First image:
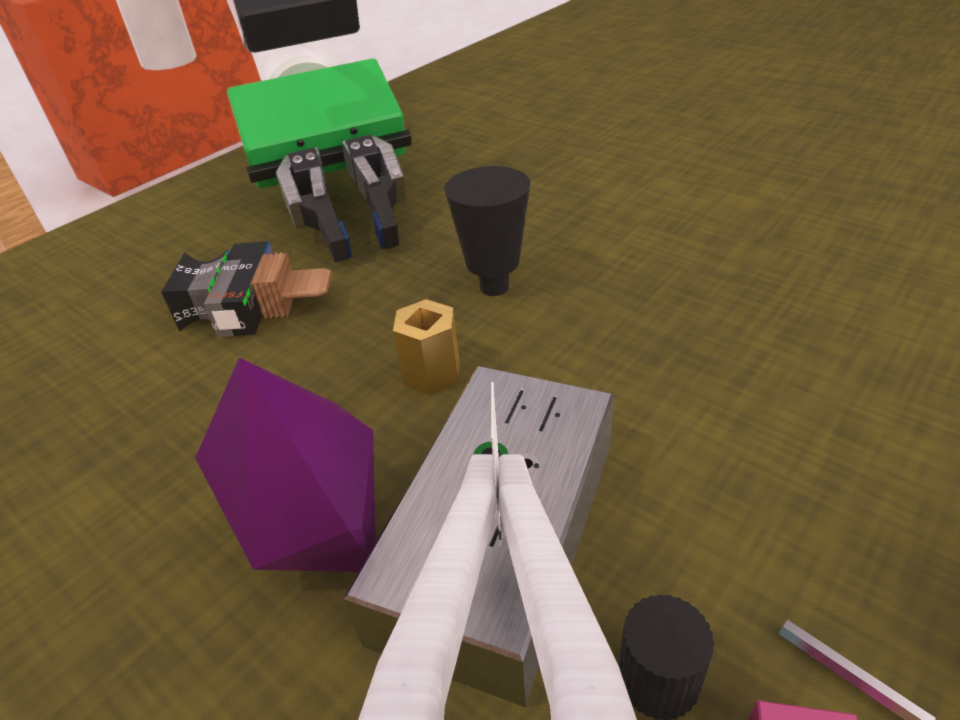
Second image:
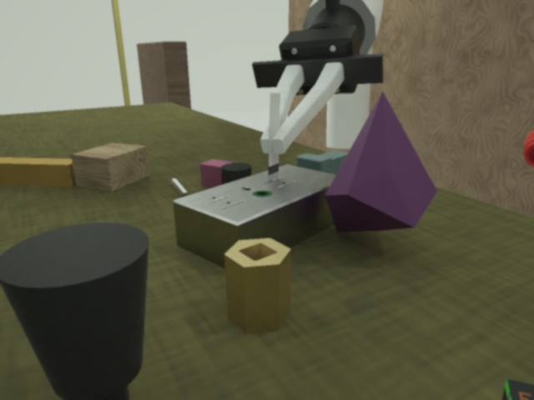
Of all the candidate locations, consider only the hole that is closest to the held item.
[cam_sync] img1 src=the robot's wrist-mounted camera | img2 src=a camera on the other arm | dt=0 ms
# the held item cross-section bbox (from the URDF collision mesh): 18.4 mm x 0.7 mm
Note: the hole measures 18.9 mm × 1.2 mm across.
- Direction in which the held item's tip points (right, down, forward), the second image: [-0.02, 0.97, 0.23]
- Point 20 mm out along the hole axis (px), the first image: (497, 483)
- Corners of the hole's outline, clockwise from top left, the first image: (509, 499), (512, 500), (492, 546), (489, 545)
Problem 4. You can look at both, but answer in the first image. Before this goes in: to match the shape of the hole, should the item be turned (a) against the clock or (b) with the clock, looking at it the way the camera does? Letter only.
b
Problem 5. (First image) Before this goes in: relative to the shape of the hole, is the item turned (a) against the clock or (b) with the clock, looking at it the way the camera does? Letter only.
a
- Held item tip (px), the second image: (273, 178)
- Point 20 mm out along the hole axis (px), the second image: (273, 152)
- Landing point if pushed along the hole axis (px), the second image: (273, 180)
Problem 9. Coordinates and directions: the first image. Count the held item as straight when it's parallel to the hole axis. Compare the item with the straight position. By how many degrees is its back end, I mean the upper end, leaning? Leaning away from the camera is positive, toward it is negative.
-7°
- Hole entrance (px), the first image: (501, 522)
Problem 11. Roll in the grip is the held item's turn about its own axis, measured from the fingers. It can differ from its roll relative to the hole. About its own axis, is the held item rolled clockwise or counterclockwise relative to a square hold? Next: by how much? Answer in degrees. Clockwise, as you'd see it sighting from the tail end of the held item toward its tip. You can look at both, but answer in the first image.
0 degrees
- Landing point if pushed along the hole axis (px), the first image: (500, 521)
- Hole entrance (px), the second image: (273, 180)
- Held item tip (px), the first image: (500, 519)
